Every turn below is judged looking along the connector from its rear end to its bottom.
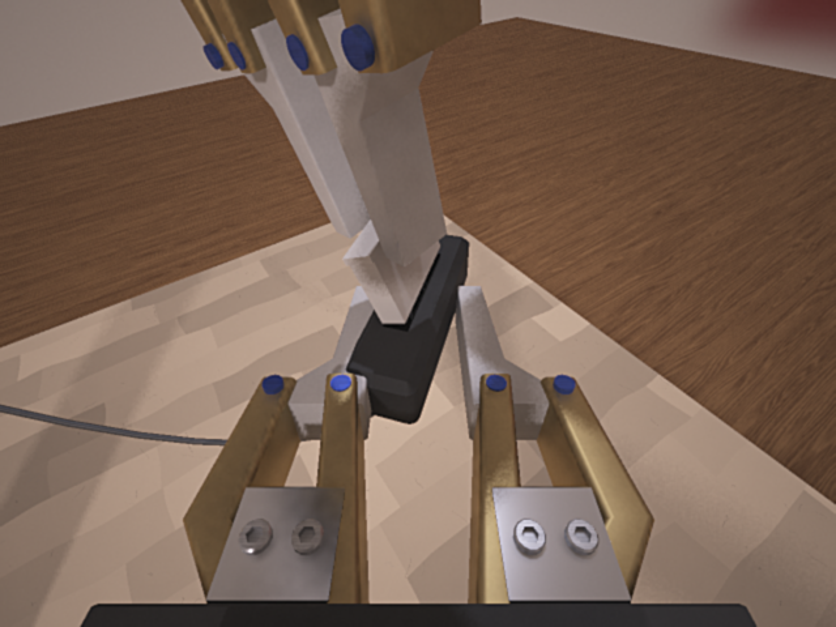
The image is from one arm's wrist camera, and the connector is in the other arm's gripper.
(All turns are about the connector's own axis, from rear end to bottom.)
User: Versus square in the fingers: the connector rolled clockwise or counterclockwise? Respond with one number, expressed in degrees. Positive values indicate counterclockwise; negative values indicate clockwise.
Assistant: 30
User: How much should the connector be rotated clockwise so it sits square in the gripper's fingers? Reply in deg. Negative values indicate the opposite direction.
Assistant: 30
